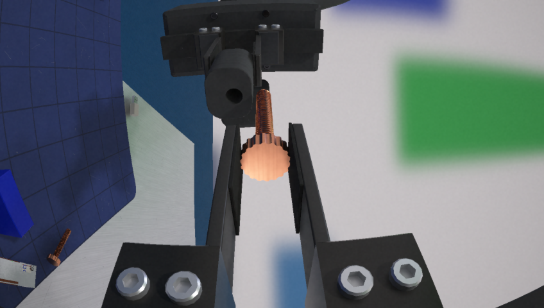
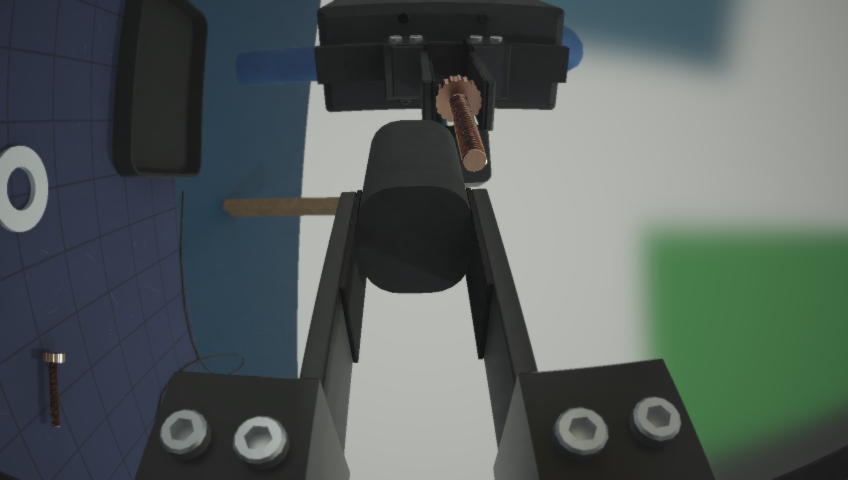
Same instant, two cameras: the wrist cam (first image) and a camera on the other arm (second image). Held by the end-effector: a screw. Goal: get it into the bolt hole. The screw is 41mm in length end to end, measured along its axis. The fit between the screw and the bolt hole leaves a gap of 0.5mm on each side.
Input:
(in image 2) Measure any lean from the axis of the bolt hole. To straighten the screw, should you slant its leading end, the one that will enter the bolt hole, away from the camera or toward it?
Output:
toward

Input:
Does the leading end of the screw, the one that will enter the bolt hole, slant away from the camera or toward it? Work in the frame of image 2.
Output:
away

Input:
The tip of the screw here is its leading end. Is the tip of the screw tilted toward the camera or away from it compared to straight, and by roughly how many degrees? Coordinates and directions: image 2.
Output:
Away from the camera, 3°

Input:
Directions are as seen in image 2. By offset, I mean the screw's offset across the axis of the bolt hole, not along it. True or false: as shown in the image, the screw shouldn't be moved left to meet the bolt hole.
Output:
False

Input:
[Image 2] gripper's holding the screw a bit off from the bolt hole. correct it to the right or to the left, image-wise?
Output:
to the left

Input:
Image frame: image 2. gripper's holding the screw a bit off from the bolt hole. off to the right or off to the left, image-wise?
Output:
to the right
